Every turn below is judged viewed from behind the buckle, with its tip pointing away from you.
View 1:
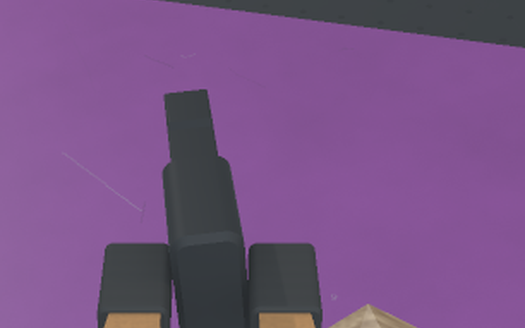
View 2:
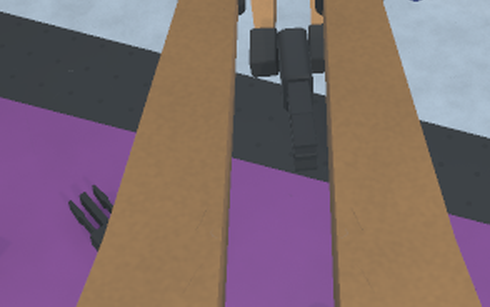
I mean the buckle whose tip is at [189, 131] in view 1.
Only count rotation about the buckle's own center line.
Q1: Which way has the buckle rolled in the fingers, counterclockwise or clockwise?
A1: Counterclockwise
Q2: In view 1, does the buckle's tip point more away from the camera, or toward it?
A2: Away
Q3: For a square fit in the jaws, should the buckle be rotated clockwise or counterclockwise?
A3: Clockwise
